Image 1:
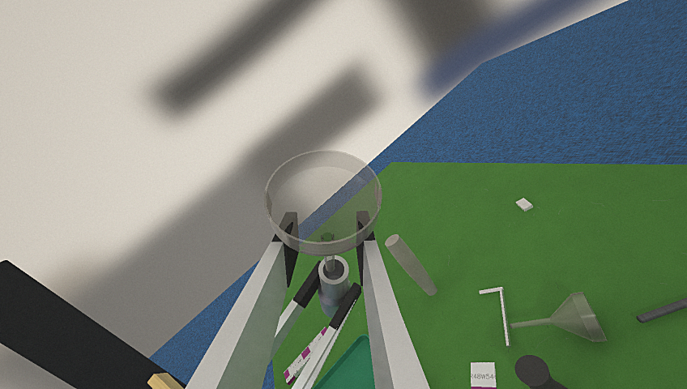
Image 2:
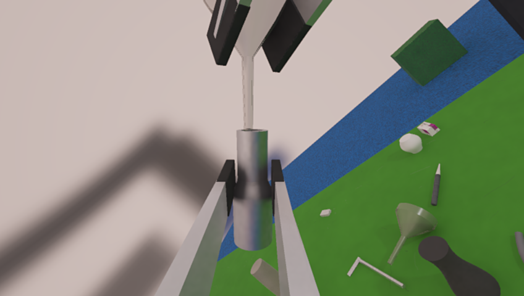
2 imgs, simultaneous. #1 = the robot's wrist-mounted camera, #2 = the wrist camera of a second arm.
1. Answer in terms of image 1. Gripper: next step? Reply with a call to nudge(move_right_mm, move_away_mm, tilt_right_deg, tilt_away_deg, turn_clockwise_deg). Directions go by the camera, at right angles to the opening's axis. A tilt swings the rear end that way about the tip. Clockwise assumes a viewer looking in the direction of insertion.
nudge(1.9, -1.1, 0, 0, 0)
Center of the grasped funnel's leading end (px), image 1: [330, 267]
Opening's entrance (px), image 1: [333, 269]
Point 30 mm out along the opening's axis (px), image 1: [332, 247]
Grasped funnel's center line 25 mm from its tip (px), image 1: [328, 250]
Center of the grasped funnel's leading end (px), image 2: [248, 129]
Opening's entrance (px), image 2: [252, 130]
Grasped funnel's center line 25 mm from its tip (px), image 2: [247, 86]
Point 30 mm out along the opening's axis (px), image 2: [251, 77]
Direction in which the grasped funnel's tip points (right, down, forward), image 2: [0.00, 0.98, 0.19]
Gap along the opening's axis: 0 mm
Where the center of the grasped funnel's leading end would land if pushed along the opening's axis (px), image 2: [248, 130]
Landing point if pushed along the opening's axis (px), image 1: [330, 268]
